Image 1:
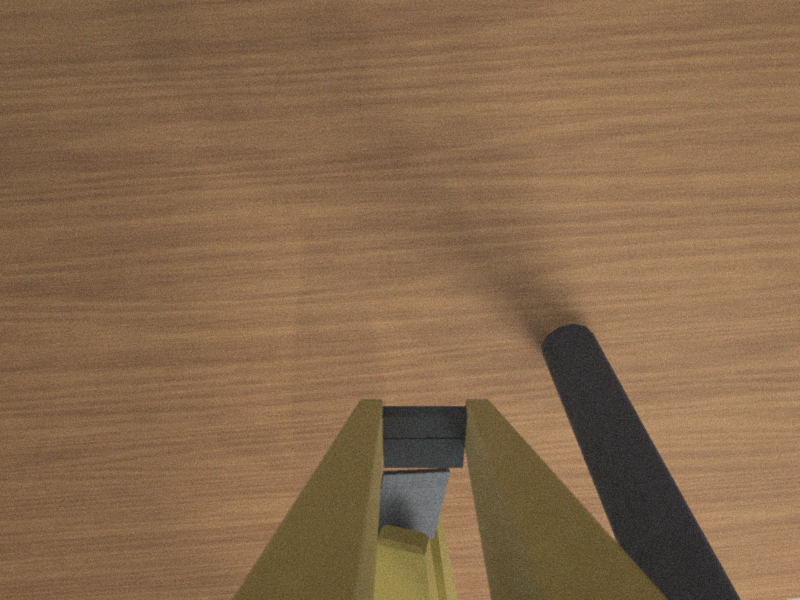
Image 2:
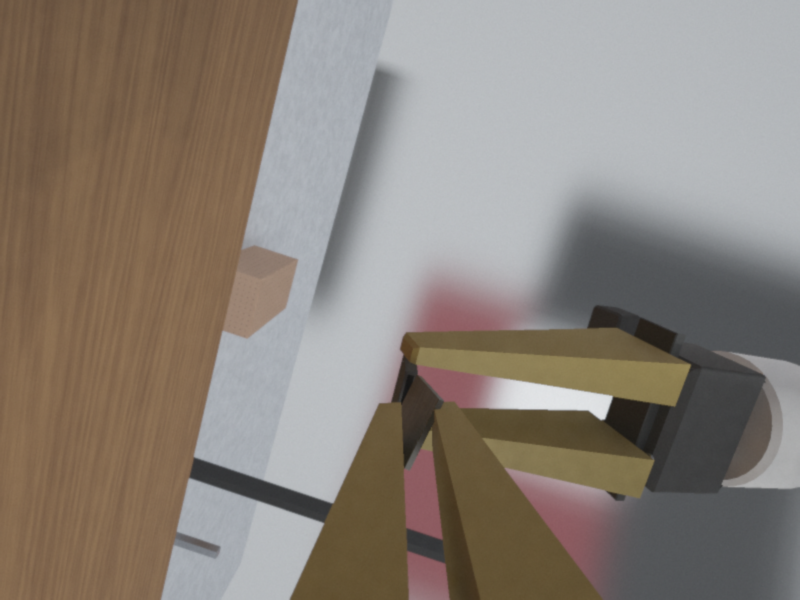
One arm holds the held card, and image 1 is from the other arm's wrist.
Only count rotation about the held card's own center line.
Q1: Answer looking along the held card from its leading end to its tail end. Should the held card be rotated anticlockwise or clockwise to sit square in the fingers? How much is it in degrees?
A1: Clockwise, 28°
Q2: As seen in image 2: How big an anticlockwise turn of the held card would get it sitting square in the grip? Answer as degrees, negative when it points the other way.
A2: 28
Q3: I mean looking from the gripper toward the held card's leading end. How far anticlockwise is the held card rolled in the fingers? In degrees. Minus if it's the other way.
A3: -28
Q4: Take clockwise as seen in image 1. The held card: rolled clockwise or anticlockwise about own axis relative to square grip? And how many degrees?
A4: Anticlockwise, 28°
